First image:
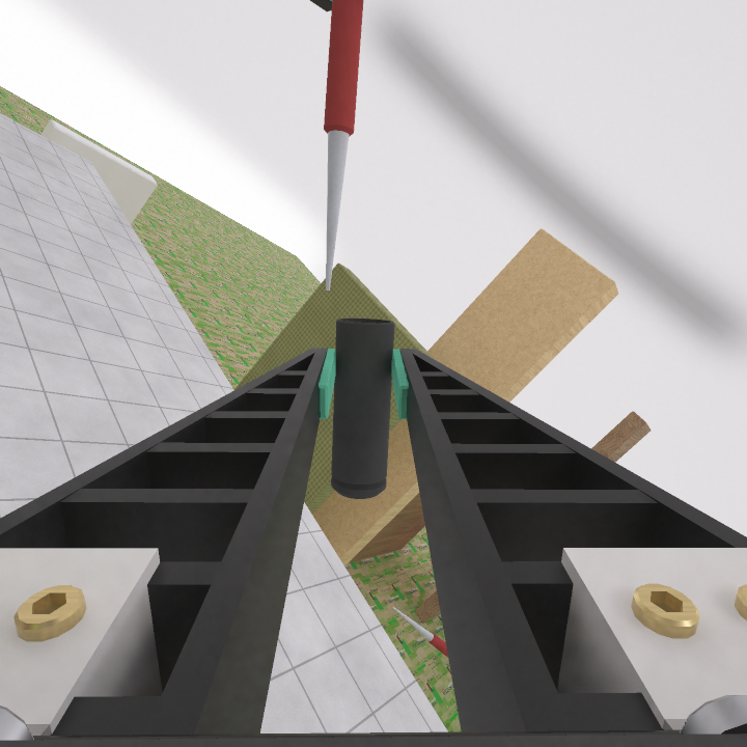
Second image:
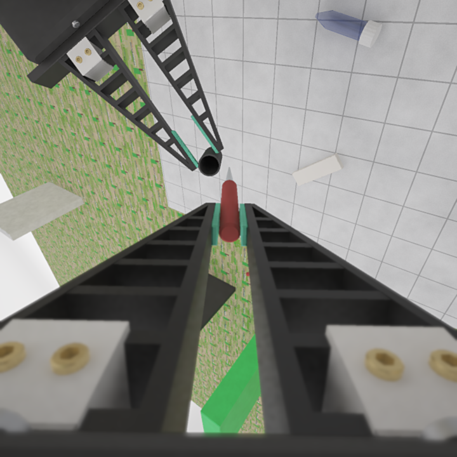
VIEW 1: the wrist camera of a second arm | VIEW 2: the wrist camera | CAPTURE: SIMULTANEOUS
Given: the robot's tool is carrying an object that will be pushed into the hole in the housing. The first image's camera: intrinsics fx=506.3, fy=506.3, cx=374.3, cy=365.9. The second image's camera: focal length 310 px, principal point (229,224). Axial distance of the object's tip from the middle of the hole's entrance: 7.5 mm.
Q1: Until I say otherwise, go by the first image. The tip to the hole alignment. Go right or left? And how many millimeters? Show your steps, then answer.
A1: Tip at (327,290), hole at (365,320)
Gap along the axis ≈ 7.5 mm
Pushed straight in, it lands at (326,316)
Its miss has a component of 39.0 px left
Scale that way ≈ 3.58 px/mm
Offset = 39.0 / 3.58 = 10.9 mm
Answer: 10.9 mm right
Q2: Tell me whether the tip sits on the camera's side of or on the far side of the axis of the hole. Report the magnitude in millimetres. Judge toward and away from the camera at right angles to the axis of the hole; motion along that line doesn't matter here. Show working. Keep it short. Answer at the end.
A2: Tip at (327,290), hole at (365,320)
Gap along the axis ≈ 7.5 mm
Pushed straight in, it lands at (326,316)
Its miss has a component of 2.4 px away from the camera
Scale that way ≈ 0.27 px/mm
Offset = 2.4 / 0.27 = 8.9 mm
Answer: 8.9 mm to the far side
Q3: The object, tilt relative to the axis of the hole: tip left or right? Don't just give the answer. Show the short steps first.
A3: Tip at (327,290)
50 mm back along its center line: (340,107)
If it were straight, that would be at (333,102)
The difference has a component of 7.0 px right
At about 3.69 px/mm, that's 7.0 / 3.69 = 1.9 mm
Its back end leans asin(1.9 / 50) = 2° that way, so its tip points left
Answer: Left
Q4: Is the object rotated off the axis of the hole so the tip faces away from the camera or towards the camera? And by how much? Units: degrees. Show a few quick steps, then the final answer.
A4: If it were straight, the object would be seen about 89° from end-on
It's seen about 92° from end-on
Its back end leans 92 - 89 = 3° away from the camera, so its tip points towards the camera
Answer: 3° towards
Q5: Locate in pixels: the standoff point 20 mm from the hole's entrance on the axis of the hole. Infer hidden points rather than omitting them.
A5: (368,245)
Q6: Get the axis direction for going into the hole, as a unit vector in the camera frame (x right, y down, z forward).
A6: [-0.05, 0.98, 0.17]
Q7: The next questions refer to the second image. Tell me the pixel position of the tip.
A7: (229,167)
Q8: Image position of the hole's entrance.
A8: (209,165)
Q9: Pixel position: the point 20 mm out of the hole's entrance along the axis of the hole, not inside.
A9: (207,170)
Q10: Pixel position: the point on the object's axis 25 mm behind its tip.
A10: (229,177)
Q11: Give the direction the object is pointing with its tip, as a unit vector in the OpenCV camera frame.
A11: [0.00, -0.41, 0.91]
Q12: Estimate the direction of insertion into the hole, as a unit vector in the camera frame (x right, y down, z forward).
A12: [0.01, -0.34, 0.94]
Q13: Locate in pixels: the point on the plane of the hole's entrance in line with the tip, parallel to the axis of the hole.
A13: (229,165)
